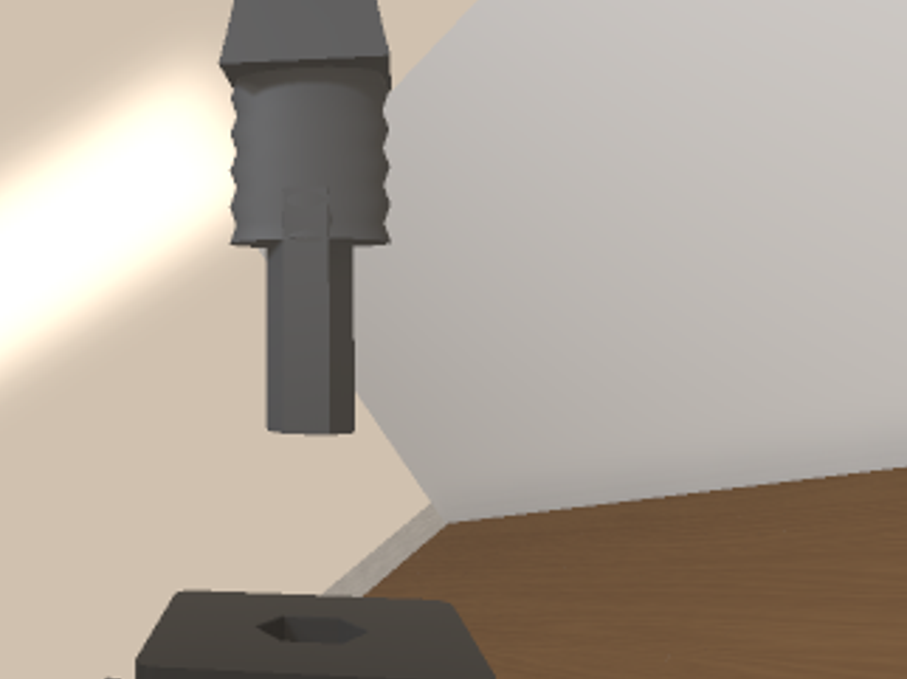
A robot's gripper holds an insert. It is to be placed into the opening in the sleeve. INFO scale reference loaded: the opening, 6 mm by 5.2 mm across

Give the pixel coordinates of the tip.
[310, 432]
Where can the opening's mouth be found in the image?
[311, 628]
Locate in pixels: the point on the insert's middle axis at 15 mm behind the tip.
[308, 178]
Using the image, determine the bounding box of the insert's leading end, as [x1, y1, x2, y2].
[267, 429, 352, 435]
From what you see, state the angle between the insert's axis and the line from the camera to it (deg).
86.4
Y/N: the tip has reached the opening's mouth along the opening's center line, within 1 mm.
no
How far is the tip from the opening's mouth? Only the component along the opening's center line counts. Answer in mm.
10.2 mm
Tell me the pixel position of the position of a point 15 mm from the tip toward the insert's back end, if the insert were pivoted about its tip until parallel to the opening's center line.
[308, 178]
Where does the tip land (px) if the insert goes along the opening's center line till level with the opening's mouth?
[311, 617]
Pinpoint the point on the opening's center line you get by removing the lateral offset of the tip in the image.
[310, 435]
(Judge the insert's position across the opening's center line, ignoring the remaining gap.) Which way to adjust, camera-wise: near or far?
Near.
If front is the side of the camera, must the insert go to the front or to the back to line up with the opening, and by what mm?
To the front, 2.4 mm.
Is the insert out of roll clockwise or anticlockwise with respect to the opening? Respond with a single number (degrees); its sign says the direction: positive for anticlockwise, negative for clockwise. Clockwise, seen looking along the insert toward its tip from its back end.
-4.9
